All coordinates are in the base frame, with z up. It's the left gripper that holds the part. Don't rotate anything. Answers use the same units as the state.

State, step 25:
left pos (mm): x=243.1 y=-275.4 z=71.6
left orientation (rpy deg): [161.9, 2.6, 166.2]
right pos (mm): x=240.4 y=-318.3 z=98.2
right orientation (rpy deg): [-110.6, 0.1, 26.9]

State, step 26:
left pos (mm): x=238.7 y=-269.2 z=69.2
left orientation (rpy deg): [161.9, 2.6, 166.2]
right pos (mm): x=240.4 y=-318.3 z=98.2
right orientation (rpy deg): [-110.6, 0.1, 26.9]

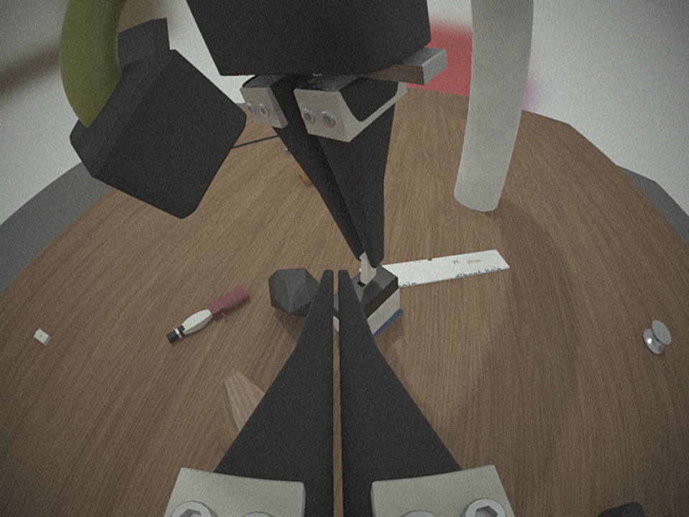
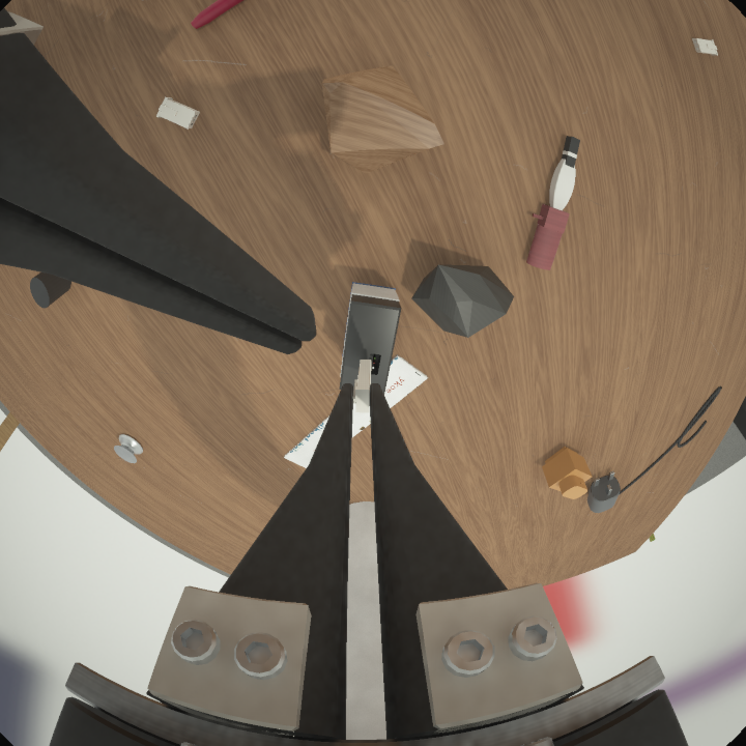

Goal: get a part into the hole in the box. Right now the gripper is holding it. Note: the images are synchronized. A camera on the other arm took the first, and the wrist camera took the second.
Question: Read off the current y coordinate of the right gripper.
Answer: -318.3 mm
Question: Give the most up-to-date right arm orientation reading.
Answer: [-110.6, 0.1, 26.9]
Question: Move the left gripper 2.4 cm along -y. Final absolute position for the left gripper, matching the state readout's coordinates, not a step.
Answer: x=238.7 y=-293.2 z=69.2
